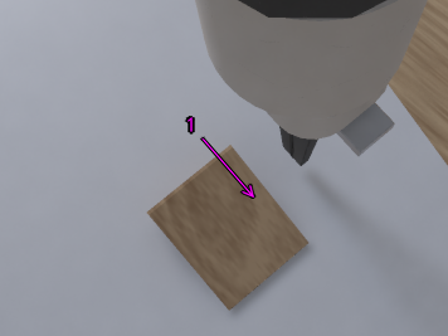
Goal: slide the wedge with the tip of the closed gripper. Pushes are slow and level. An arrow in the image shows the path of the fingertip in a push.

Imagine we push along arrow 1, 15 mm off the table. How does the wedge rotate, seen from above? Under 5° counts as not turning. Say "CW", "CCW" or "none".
CW
